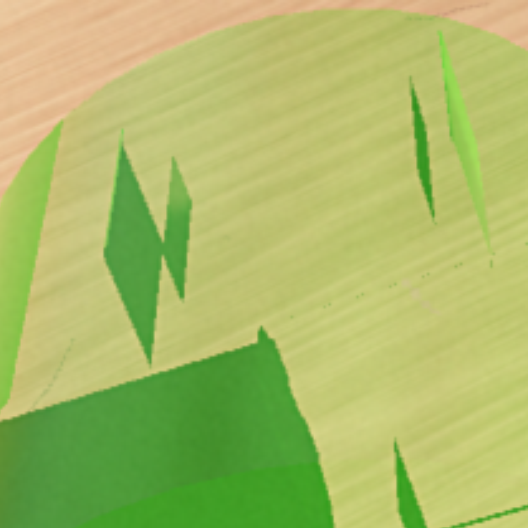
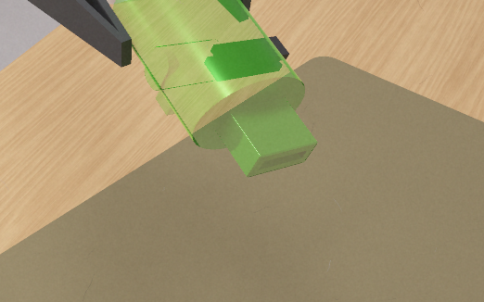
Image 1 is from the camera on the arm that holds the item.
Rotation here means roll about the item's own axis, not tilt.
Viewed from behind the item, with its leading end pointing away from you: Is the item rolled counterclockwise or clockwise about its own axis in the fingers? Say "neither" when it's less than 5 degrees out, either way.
Counterclockwise
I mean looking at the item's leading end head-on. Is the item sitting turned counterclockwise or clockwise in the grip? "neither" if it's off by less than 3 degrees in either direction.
Clockwise
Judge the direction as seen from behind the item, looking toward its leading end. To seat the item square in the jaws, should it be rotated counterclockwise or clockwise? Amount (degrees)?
Clockwise, 18 degrees
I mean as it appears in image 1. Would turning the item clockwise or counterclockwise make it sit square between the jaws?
Clockwise
